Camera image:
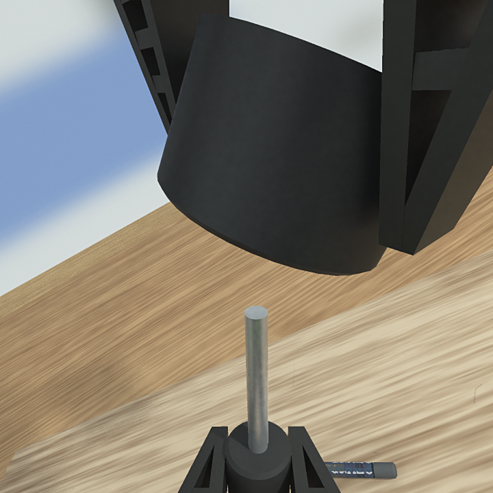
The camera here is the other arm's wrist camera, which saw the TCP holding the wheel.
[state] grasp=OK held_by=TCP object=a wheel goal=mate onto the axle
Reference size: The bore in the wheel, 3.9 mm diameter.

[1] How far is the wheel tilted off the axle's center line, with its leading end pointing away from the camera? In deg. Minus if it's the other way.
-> -1
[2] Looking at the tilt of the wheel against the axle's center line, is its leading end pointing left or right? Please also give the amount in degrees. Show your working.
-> Leading end at [267, 215]
10 mm back along its center line: [302, 133]
If it were straight, that would be at [267, 127]
The difference has a component of 34.6 px right
At about 9.28 px/mm, that's 34.6 / 9.28 = 3.7 mm
Its tail end leans asin(3.7 / 10) = 22° that way, so its leading end points left
Answer: left, 22 degrees
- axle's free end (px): [256, 312]
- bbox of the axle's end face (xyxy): [244, 305, 267, 319]
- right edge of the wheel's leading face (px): [369, 252]
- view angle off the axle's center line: 55 degrees
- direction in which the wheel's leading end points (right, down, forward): [-0.35, 0.86, 0.38]
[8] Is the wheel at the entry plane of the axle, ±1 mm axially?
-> no
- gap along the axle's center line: 13.9 mm
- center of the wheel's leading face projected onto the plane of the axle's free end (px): [267, 313]
